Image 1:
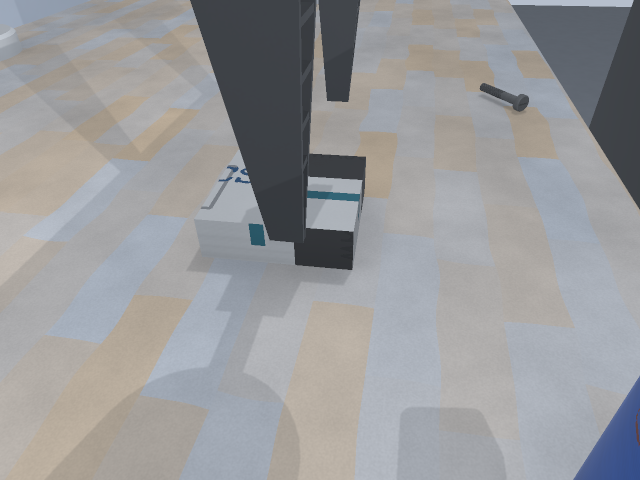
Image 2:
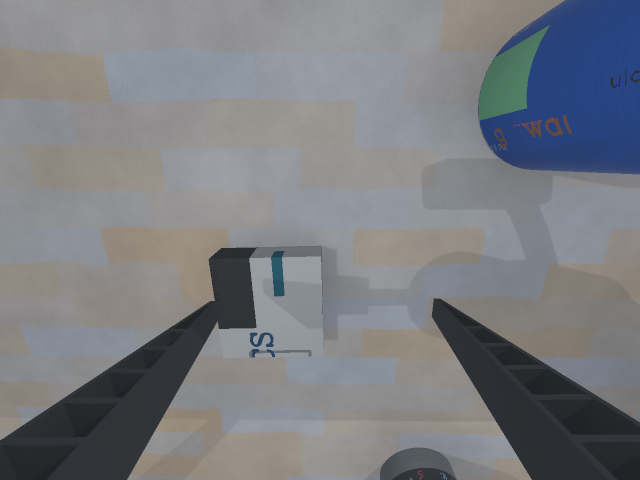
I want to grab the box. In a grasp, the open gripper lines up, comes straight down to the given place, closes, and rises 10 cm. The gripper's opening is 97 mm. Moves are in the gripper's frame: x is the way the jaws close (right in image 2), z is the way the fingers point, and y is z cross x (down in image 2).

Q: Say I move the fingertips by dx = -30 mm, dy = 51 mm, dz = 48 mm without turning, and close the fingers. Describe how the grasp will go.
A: It's held firmly, and lifts cleanly.
